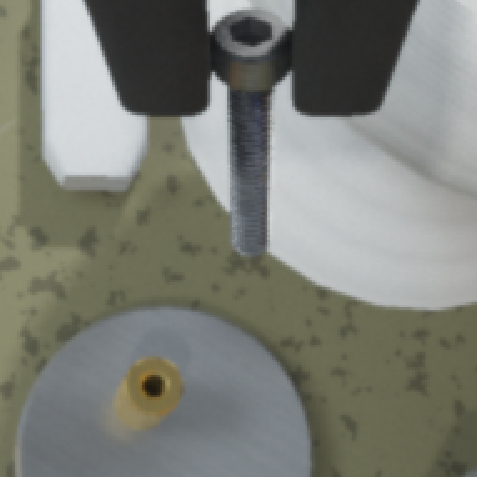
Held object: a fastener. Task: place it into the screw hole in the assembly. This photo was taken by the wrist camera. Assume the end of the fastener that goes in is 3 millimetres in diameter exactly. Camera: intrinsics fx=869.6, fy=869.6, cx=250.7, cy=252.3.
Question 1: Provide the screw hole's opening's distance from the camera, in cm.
12.7 cm
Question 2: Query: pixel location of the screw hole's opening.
[154, 385]
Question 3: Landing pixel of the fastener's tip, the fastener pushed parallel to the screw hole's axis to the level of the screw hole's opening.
[131, 408]
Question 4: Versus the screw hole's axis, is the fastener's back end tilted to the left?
yes
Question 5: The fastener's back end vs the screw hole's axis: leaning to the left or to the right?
left
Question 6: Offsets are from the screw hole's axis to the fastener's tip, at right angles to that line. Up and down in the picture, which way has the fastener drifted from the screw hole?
Down
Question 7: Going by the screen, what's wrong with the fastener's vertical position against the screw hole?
It's low
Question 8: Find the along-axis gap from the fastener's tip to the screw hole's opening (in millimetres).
65.6 mm
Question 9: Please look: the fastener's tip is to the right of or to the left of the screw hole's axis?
left
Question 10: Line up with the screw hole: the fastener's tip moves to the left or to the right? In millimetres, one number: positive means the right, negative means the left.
3.2
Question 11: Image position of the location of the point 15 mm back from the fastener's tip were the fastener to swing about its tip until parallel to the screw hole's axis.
[318, 148]
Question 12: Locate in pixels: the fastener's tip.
[251, 241]
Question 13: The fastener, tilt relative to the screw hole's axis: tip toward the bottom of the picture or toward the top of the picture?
down
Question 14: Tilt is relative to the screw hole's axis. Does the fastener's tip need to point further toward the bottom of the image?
No
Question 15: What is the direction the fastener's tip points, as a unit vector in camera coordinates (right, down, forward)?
[0.00, 0.59, 0.81]
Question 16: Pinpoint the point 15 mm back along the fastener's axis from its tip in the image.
[251, 89]
